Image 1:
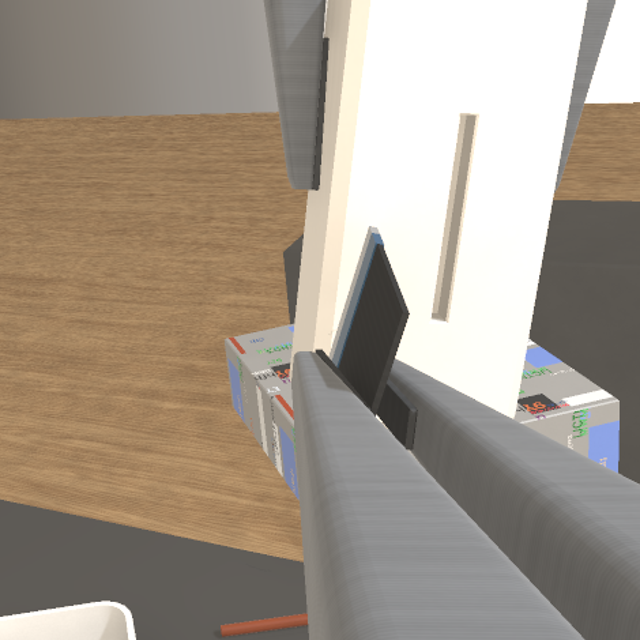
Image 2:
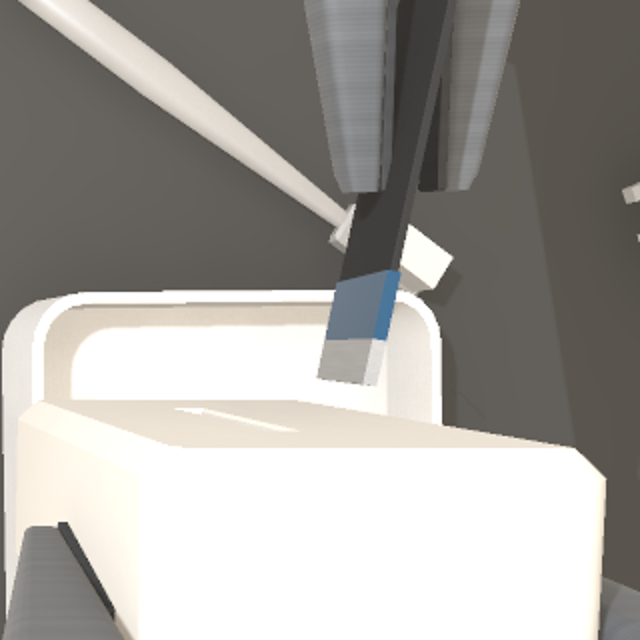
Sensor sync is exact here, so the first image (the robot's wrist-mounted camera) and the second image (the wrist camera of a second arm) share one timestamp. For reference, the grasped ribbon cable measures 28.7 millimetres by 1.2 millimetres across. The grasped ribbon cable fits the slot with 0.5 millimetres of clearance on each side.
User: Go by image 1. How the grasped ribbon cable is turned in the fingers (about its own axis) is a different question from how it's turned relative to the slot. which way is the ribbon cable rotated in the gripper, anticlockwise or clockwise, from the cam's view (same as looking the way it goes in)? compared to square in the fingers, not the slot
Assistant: clockwise

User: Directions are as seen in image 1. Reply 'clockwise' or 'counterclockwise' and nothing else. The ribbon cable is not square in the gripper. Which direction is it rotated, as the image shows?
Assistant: clockwise

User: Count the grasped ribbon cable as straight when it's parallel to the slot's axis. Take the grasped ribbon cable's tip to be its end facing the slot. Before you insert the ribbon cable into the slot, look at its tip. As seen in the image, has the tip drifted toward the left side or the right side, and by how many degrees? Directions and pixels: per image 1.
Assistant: The right side, 10 degrees

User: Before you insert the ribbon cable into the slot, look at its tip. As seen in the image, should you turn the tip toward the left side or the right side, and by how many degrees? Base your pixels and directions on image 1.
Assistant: The left side, 10 degrees

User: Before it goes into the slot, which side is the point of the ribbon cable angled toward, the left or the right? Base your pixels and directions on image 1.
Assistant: It's angled toward the right.

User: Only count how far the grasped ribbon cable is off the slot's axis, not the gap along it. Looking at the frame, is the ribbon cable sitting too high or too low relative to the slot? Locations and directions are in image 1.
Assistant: Too low

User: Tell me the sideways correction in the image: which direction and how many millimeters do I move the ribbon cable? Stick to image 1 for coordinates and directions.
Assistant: Right, 14.9 mm

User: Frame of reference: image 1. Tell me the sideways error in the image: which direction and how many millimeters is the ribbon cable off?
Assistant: Left, 14.9 mm

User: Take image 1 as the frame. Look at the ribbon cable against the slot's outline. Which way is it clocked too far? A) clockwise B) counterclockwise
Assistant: A

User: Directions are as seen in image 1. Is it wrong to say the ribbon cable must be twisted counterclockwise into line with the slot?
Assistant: No
